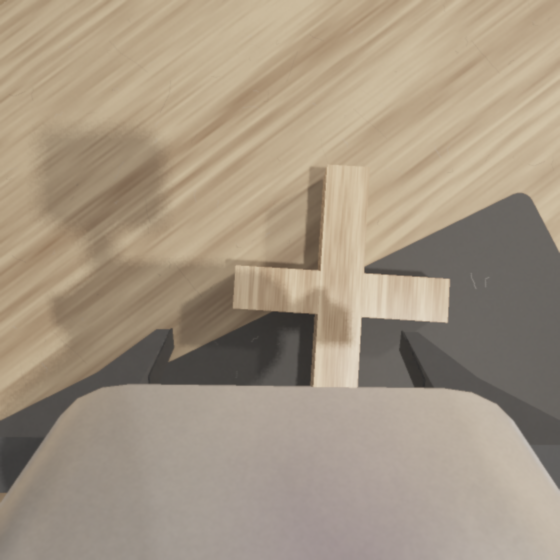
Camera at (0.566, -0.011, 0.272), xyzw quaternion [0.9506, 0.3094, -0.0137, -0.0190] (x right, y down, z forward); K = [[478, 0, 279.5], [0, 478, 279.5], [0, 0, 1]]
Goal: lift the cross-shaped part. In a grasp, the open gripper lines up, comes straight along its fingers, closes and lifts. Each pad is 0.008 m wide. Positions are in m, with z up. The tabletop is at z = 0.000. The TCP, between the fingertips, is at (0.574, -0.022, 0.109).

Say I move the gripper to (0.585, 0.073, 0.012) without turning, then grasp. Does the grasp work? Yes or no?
No

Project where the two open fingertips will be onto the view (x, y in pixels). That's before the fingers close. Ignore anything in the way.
(334, 197) and (475, 198)

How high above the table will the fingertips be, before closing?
0.012 m

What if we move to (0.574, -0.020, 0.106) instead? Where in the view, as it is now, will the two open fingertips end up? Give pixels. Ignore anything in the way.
(178, 334) and (400, 336)

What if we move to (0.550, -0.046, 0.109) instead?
(74, 354) and (299, 357)

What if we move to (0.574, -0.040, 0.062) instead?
(173, 364) and (349, 366)

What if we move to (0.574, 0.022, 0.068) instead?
(257, 247) and (437, 249)

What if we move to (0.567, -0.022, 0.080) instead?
(175, 324) and (367, 326)

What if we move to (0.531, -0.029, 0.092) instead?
(80, 282) and (284, 284)

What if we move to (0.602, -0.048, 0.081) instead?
(206, 430) and (402, 432)

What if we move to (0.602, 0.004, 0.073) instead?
(284, 320) and (471, 322)
